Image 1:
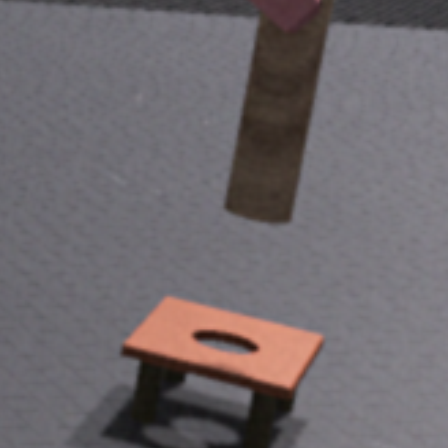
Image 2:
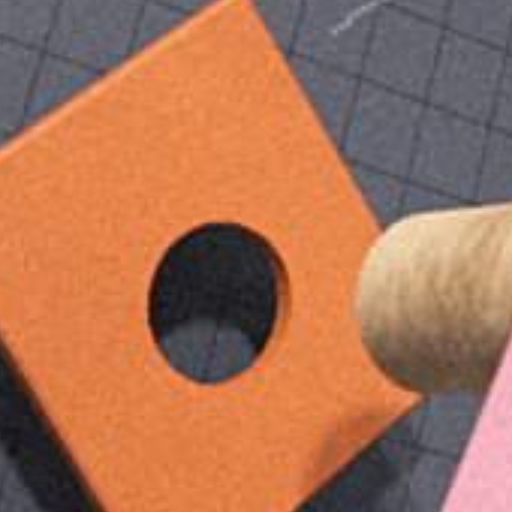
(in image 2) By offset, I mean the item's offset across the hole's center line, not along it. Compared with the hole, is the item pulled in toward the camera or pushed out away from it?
Pushed out
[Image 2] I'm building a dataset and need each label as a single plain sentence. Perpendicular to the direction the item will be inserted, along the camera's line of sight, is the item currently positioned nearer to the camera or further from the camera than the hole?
It is positioned further from the camera.
